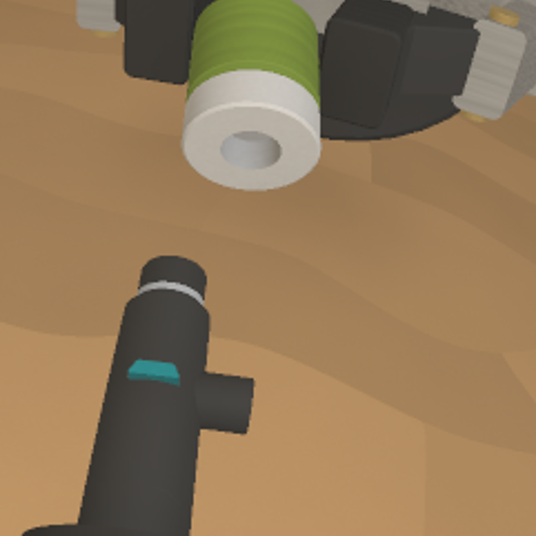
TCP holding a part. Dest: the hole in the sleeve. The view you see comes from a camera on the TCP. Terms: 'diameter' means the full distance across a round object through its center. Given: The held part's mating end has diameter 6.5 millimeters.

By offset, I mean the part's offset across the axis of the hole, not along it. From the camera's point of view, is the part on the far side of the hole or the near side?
The near side

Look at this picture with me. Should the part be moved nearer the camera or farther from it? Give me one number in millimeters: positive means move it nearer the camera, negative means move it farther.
-7.3 mm

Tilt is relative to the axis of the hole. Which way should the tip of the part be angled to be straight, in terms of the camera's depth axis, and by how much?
Toward the camera, 3°

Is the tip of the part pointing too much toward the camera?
No

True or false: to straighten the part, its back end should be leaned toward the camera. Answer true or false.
false

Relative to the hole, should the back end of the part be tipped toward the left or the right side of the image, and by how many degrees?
Toward the right side, 3 degrees

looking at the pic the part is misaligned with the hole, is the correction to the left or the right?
to the right
